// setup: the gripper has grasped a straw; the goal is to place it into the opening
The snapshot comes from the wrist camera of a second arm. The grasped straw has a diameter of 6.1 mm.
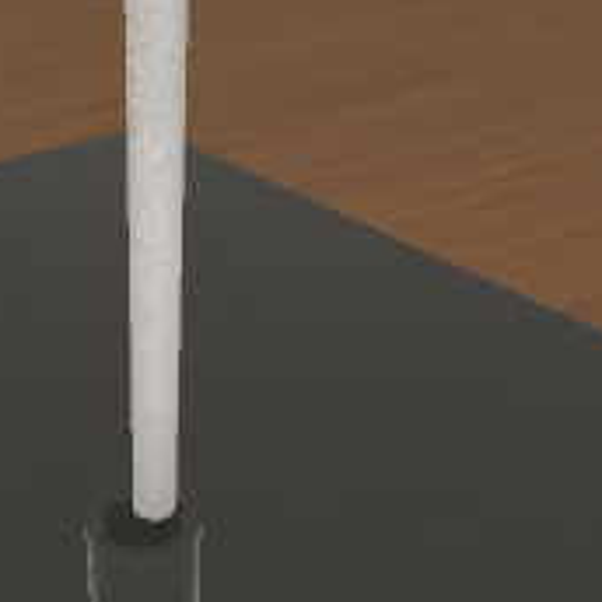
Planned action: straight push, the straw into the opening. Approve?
Not yet. Tilt the straw's back end 8° away from the viewer, pivoting on its leading end. Then slide it straight in.

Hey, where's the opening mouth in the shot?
(143, 521)

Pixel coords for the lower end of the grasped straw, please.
(154, 505)

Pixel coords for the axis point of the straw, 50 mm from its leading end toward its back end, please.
(155, 112)

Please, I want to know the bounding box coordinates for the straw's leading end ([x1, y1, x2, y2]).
[133, 491, 175, 519]

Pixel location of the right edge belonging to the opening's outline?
(189, 520)

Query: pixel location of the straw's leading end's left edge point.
(133, 506)

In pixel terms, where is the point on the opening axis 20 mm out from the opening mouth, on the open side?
(140, 384)

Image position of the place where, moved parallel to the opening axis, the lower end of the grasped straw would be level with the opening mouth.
(154, 515)

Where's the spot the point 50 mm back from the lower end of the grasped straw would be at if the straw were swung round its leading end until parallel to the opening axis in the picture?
(149, 89)

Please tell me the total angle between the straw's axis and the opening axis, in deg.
8°
